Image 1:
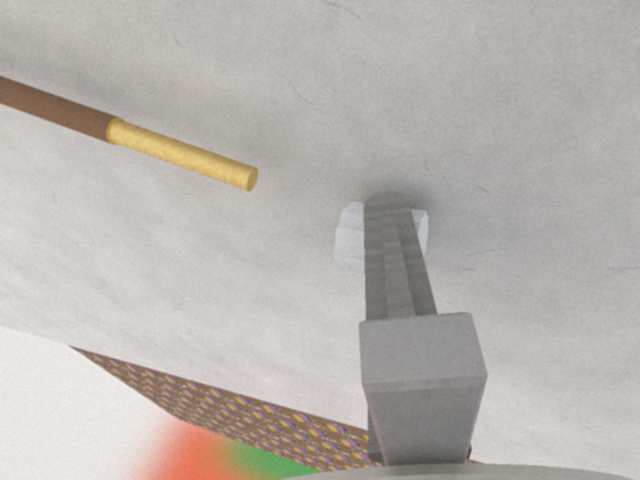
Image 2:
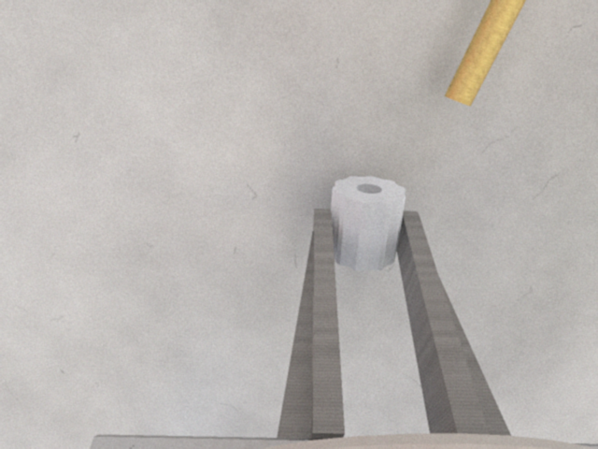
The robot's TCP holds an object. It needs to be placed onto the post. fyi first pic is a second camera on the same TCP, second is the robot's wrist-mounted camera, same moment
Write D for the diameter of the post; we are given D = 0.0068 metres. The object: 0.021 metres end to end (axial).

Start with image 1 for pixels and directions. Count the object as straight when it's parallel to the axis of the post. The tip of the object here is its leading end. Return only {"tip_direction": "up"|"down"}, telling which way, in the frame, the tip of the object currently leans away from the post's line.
{"tip_direction": "down"}
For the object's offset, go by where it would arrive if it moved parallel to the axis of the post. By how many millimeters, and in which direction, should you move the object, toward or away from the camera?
9 mm toward the camera
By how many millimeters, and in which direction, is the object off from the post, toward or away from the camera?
9 mm away from the camera
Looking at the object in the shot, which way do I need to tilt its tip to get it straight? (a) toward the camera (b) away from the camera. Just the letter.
a
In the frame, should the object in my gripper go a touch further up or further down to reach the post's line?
up
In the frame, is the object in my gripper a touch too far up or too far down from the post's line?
down
